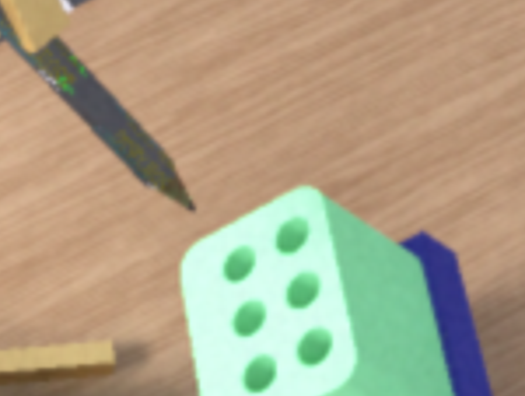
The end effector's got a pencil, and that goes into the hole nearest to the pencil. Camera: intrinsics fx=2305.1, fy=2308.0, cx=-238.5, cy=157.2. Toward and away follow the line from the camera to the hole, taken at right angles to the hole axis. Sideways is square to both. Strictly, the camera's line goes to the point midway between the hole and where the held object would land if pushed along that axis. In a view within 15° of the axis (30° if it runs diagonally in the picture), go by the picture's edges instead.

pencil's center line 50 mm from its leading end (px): (97, 107)
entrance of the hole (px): (301, 289)
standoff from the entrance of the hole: 42.7 mm

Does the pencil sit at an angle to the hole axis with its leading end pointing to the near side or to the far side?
far side

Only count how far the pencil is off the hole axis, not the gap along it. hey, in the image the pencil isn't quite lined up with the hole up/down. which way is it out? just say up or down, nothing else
up

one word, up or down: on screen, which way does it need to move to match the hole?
down

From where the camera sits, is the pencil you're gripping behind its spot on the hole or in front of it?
Behind

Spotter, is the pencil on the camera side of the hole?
No
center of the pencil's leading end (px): (195, 211)

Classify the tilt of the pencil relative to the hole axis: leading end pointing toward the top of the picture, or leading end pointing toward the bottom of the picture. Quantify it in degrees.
down, 10°

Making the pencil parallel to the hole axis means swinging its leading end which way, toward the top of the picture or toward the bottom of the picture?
up
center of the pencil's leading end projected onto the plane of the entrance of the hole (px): (298, 275)
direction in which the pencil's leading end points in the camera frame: [0.58, 0.50, 0.65]
